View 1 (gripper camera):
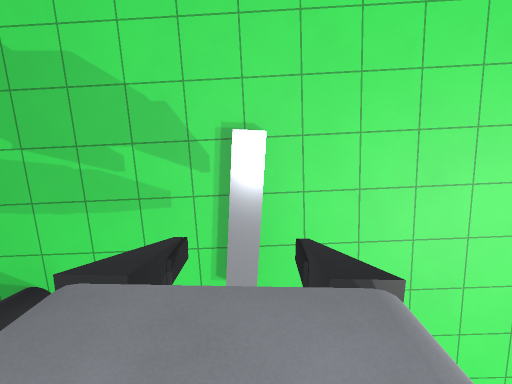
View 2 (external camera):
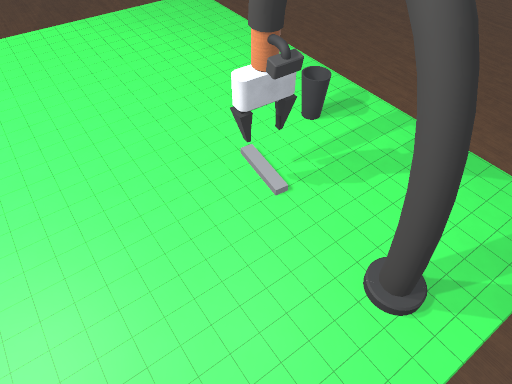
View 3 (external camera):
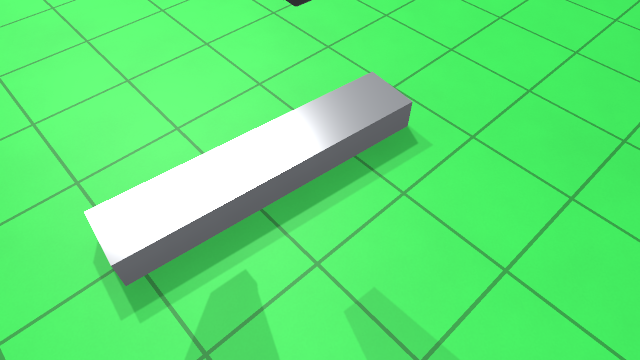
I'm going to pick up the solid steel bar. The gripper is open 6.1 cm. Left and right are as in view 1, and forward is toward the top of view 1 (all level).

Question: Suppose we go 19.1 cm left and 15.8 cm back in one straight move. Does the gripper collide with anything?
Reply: Yes
